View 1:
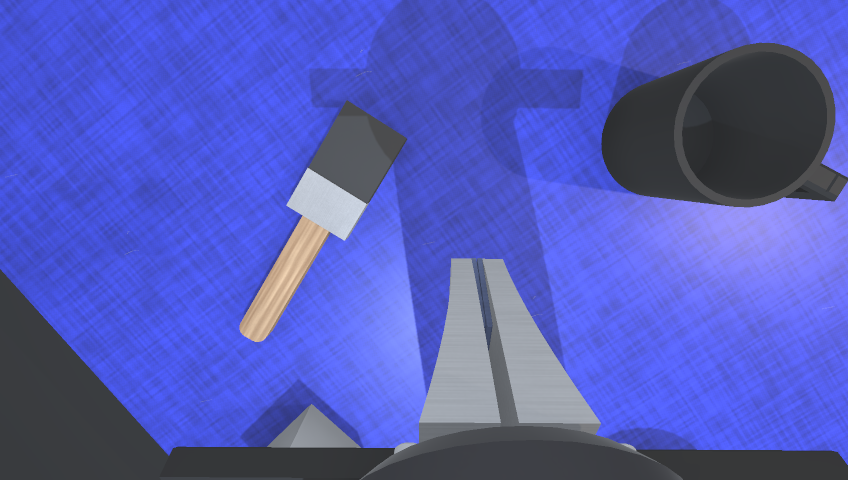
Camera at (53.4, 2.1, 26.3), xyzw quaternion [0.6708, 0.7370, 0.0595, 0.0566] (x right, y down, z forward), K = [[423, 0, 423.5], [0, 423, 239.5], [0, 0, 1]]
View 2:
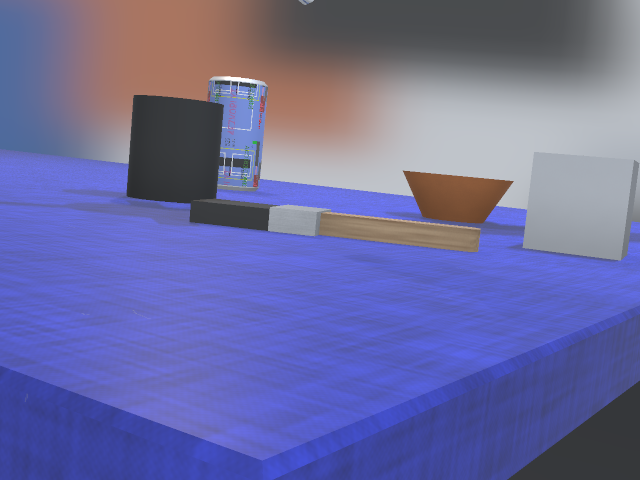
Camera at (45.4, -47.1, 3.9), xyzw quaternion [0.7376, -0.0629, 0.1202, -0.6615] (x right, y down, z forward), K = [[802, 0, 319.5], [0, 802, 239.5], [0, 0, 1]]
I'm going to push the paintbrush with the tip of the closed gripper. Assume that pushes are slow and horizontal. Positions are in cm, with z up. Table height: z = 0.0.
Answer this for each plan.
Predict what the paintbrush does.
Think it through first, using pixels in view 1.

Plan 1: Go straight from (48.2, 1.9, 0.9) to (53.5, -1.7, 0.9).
Center of mass: (322, 215)
Path: (431, 78) to (362, 164)
The line of the push goes through the center of mass.
That leaves almost no lever to turn it.
Answer: It slides along with almost no turn.
